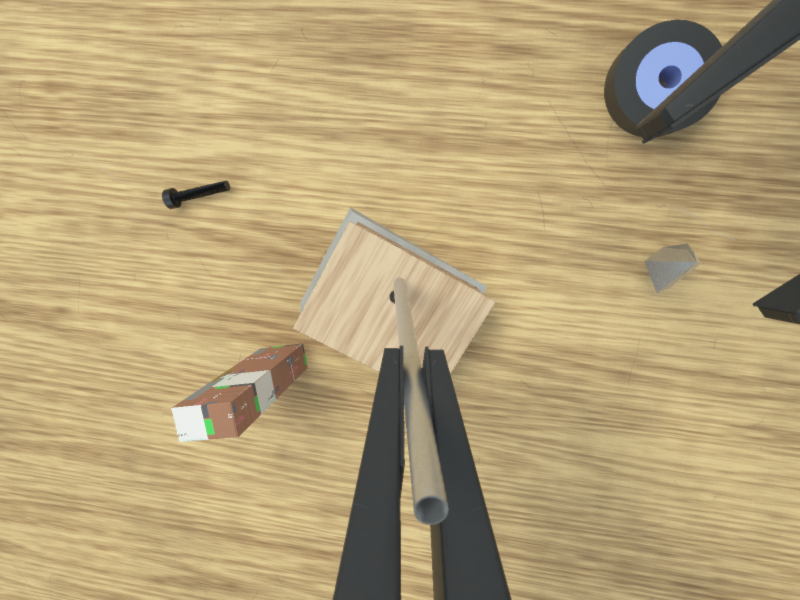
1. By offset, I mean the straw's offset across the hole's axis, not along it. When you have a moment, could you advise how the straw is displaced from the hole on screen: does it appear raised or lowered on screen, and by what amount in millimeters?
Raised, 7.6 mm
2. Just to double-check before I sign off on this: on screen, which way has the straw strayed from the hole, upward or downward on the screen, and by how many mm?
Upward, 7.6 mm
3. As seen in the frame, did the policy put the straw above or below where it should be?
Above
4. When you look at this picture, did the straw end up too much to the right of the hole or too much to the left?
right
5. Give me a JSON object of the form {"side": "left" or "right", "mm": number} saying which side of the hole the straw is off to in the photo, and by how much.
{"side": "right", "mm": 1.1}
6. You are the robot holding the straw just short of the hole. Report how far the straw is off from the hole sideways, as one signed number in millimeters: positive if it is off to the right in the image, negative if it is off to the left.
+1.1 mm
